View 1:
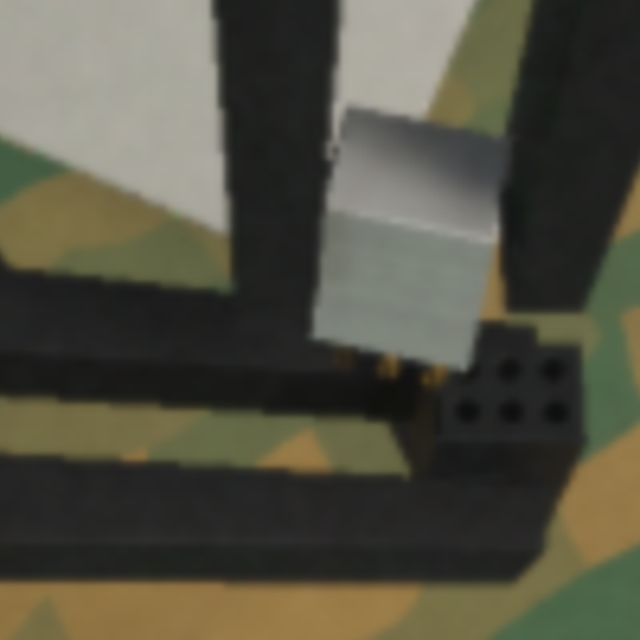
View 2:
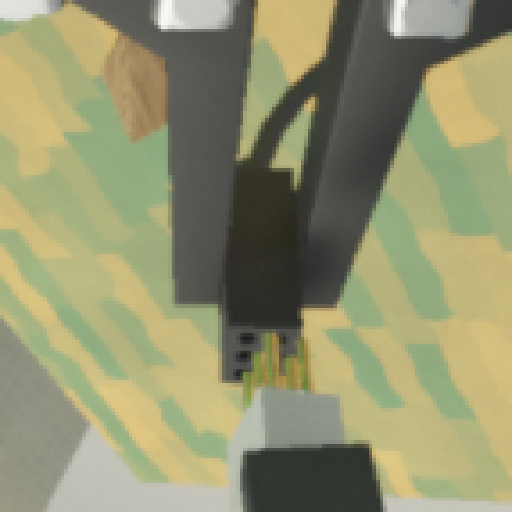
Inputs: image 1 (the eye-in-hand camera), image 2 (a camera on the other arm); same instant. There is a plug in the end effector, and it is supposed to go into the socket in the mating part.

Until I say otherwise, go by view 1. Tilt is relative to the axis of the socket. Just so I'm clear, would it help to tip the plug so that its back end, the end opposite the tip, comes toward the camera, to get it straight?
Yes
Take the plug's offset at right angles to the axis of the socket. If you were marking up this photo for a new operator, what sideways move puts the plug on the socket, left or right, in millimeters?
Right, 9.4 mm
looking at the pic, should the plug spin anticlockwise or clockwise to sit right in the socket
anticlockwise
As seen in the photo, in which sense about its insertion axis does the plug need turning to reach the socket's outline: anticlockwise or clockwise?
anticlockwise
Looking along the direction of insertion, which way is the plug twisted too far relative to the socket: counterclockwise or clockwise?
clockwise
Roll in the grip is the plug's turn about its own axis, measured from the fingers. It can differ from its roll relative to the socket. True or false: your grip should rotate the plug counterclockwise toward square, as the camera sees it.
True
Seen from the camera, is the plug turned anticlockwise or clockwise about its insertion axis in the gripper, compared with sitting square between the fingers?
Clockwise
